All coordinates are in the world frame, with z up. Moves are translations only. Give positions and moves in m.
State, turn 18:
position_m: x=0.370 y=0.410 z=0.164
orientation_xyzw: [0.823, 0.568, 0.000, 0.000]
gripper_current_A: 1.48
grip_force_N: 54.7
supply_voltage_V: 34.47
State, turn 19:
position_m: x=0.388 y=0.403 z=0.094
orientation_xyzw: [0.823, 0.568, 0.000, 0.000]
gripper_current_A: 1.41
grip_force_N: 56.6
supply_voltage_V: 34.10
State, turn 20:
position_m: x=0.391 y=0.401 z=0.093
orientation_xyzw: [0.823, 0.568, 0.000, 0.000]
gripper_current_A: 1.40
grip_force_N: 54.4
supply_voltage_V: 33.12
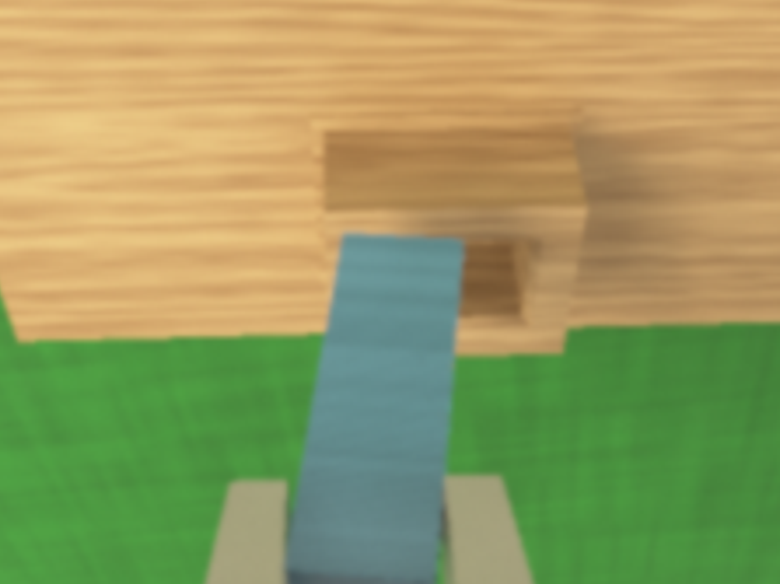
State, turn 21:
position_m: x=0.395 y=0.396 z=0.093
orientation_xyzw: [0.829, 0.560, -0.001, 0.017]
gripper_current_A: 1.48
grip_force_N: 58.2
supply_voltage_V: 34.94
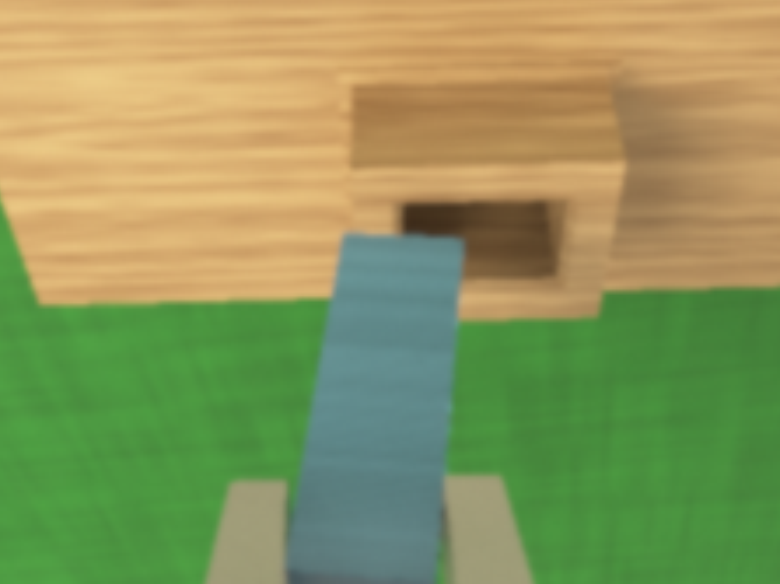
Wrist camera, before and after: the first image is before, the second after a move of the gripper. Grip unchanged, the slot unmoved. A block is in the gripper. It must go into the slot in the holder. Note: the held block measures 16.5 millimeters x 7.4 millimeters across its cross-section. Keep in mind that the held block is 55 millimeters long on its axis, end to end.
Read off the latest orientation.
[0.829, 0.560, -0.001, 0.017]
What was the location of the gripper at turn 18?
x=0.370 y=0.410 z=0.164
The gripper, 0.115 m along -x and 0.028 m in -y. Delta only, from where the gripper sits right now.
x=-0.115 y=-0.028 z=0.000
